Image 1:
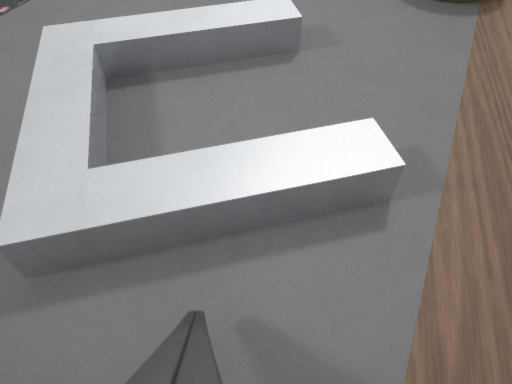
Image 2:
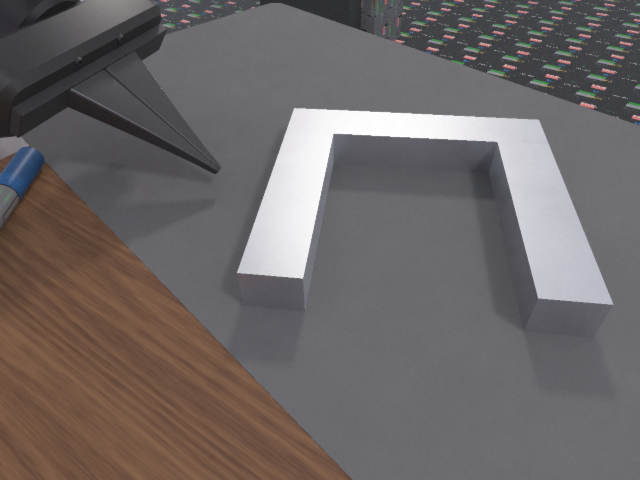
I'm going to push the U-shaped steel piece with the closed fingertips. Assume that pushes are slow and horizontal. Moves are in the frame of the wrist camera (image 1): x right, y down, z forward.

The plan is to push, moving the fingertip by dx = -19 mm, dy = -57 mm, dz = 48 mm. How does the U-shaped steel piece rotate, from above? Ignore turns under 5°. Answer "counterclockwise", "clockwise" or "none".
none
